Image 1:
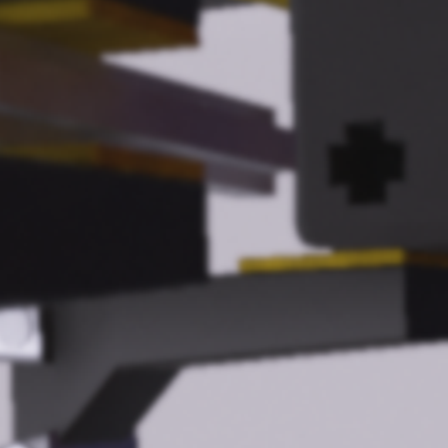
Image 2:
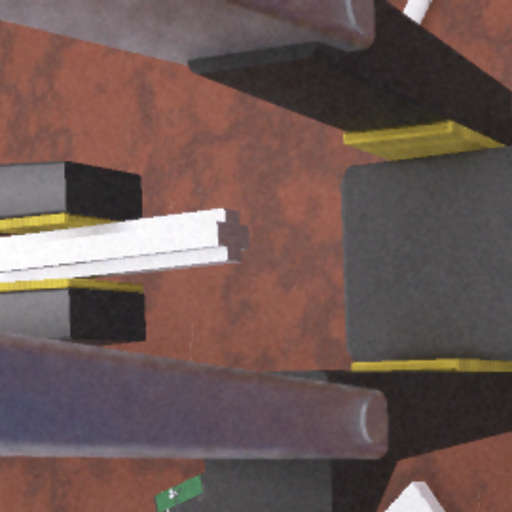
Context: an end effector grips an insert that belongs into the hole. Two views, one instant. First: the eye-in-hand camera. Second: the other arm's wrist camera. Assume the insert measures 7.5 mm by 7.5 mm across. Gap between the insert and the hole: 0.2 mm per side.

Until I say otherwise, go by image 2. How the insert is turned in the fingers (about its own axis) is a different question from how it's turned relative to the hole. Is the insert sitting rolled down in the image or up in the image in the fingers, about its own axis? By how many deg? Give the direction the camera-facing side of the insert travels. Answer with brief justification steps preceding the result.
Across its tip, its midline runs from (231, 209) to (235, 260)
Square in the fingers, that would run from (232, 209) to (235, 260)
So it's rolled about 1° down in the image
So: 1 degree down

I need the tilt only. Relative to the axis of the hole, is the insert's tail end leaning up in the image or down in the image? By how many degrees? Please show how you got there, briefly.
Tip at (233, 235)
30 mm back along its center line: (77, 254)
If it were straight, that would be at (86, 250)
The difference has a component of 3.4 px down in the image
At about 6.48 px/mm, that's 3.4 / 6.48 = 0.5 mm
Its tail end leans asin(0.5 / 30) = 1° that way, so its tip points up in the image
So: 1 degree down

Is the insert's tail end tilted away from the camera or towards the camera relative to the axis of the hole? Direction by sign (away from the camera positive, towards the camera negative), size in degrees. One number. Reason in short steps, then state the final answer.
Tip at (233, 235)
30 mm back along its center line: (77, 254)
If it were straight, that would be at (86, 250)
The difference has a component of 9.4 px towards the camera
At about 4.94 px/mm, that's 9.4 / 4.94 = 1.9 mm
Its tail end leans asin(1.9 / 30) = 4° that way, so its tip points away from the camera
So: -4

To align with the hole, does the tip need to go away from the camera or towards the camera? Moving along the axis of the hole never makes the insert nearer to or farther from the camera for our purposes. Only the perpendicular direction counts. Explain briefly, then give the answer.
Image 2: tip at (233, 235), hole at (370, 230)
Image 1: tip at (258, 154), hole at (366, 162)
Let g be the gap along the axis, d the offset away from image 2's camera, and s the offset downward in image 2
s ≈ -1.2 mm
In image 2 it looks 19.9 mm out along the axis: 0.83 g - 0.56 d = 19.9
In image 1 it looks 9.2 mm out along the axis: 0.37 g - 0.93 d + 0.09 s = 9.2
Solving: g = 23.5 mm, d = -0.6 mm
So: away
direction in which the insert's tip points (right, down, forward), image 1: [0.46, -0.03, 0.89]
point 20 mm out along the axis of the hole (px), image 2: (257, 241)
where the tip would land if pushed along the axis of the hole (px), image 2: (366, 222)
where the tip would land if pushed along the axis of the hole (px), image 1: (357, 174)

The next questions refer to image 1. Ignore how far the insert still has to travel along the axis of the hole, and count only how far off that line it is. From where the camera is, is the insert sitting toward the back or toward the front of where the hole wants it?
back

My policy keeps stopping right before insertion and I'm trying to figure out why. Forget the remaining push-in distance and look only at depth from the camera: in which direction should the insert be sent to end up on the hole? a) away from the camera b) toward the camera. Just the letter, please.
b

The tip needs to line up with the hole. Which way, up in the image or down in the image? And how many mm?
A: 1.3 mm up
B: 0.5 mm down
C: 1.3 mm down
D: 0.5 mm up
A
